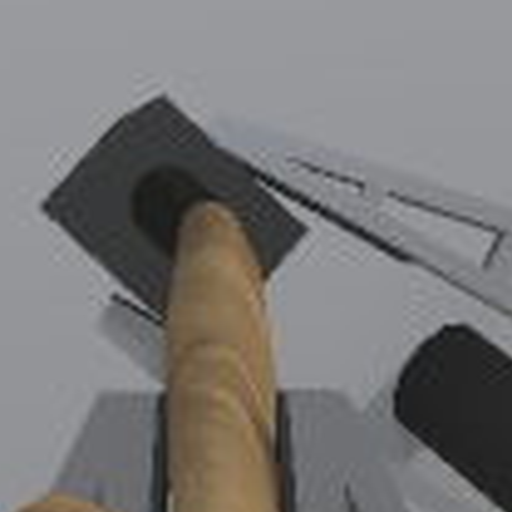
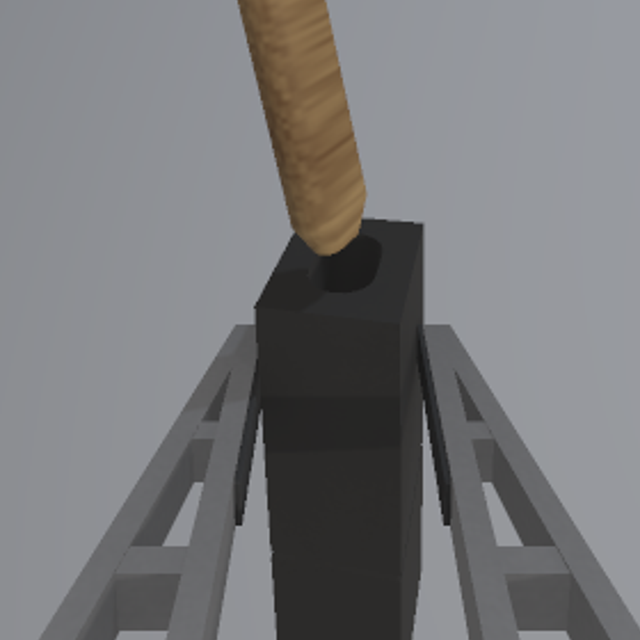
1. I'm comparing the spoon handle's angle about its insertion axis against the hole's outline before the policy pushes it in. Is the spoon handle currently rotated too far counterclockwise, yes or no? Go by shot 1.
No.

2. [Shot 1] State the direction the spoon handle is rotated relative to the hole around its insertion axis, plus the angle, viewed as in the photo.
clockwise, 21.0°

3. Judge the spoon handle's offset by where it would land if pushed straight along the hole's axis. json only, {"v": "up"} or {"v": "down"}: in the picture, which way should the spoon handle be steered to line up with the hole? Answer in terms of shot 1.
{"v": "up"}

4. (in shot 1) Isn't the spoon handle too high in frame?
No

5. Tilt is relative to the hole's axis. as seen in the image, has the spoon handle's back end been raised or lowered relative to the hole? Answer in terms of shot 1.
it's been lowered.

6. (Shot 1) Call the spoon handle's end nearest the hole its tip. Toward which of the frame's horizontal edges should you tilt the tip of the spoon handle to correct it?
Toward the bottom edge

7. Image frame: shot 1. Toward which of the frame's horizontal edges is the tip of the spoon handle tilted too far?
Toward the top edge

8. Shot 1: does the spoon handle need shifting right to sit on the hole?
no

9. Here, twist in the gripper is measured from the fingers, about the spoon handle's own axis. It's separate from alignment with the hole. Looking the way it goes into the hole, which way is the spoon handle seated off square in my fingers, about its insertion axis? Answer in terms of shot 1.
Counterclockwise

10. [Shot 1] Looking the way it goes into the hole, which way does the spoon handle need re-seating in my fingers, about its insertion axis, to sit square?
Clockwise

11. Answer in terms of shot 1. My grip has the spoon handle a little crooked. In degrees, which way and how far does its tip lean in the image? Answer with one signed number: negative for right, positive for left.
-8.0°
